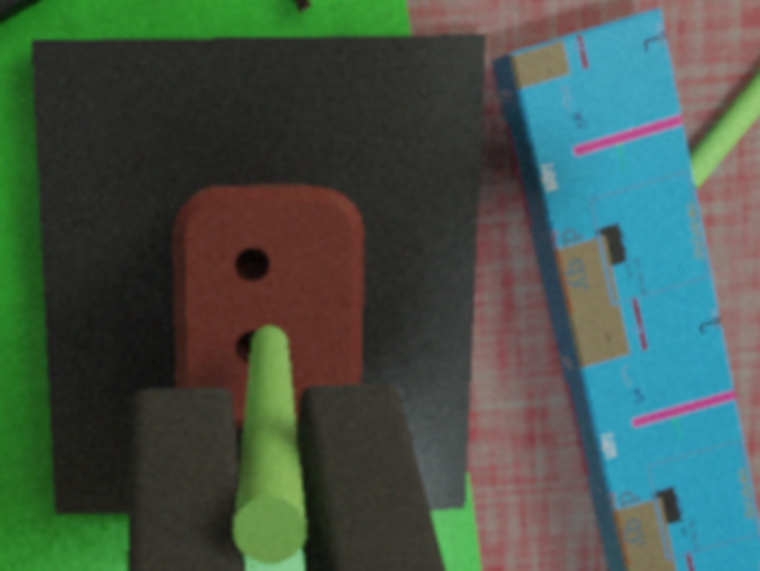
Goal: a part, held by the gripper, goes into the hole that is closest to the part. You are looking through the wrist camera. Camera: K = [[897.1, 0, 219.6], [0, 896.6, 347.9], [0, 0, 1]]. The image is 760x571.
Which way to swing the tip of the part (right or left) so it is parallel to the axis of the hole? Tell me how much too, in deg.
Left, 3.3 deg

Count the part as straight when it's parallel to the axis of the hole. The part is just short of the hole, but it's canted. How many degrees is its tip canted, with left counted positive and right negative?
-3.3°

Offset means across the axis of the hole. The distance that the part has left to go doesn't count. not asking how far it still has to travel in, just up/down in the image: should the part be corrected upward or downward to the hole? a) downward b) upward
a

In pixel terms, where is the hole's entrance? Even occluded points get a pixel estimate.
(252, 347)

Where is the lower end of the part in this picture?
(269, 343)

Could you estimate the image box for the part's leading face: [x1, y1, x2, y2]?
[252, 326, 286, 360]

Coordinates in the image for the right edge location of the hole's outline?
(269, 347)

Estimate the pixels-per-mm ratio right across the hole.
6.3

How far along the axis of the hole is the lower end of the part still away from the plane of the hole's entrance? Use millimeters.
Unclear when looking along the axis: roughly 2 to 17 mm. A look from the side would help.

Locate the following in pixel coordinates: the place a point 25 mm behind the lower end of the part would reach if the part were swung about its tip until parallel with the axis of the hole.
(281, 382)

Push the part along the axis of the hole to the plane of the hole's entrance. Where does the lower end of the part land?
(266, 335)

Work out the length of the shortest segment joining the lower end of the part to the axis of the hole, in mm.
3.0 mm
